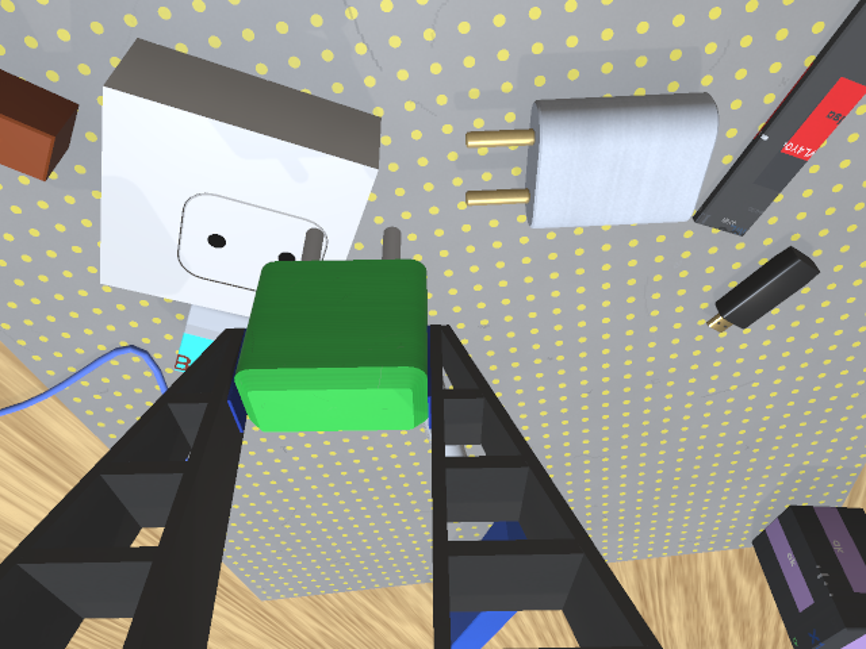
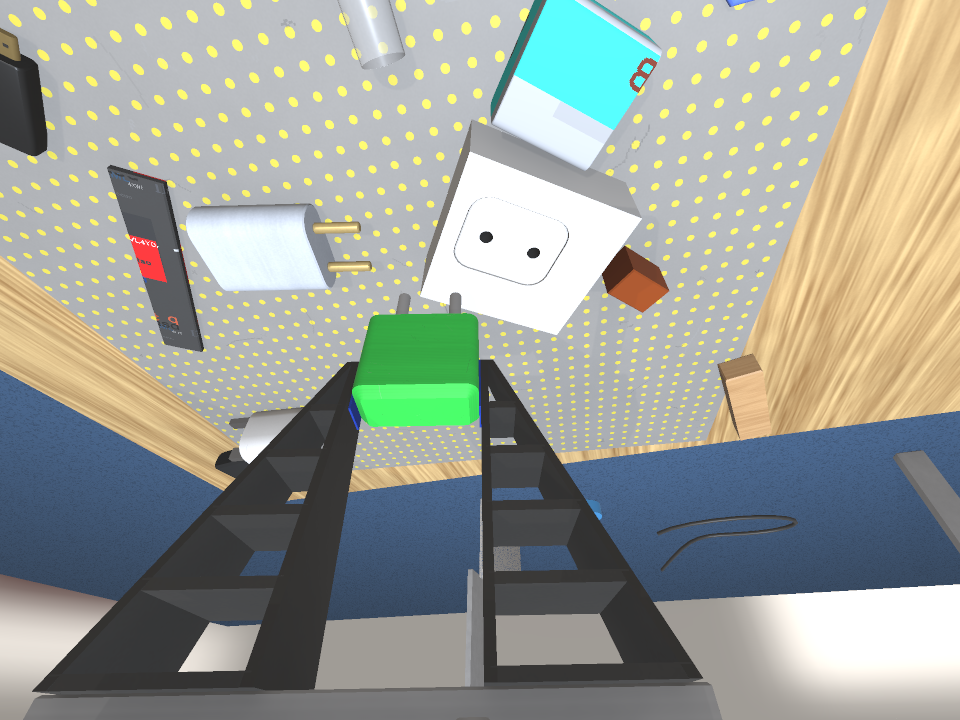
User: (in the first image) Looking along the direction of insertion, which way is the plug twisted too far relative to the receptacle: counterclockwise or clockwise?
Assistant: counterclockwise
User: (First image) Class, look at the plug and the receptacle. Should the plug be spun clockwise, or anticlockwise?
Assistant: clockwise
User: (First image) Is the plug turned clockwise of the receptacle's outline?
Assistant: No.
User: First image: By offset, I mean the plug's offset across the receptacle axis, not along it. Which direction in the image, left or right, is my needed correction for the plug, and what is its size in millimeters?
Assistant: Left, 24.5 mm
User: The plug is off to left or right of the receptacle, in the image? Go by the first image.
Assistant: Right
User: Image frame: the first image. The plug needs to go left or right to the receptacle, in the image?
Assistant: Left
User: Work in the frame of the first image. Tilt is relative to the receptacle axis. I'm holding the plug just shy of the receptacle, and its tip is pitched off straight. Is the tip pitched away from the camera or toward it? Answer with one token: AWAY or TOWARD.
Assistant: TOWARD
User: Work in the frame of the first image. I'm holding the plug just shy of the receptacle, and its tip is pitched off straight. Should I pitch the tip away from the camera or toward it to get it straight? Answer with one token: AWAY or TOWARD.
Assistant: AWAY
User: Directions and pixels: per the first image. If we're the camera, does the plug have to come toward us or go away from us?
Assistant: away from us
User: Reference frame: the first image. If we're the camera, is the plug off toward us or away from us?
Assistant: toward us
